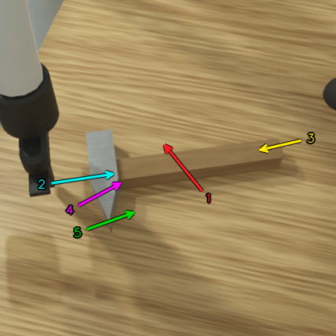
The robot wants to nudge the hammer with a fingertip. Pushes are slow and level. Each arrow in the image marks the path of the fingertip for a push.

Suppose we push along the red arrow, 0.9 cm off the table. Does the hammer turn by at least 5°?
Yes
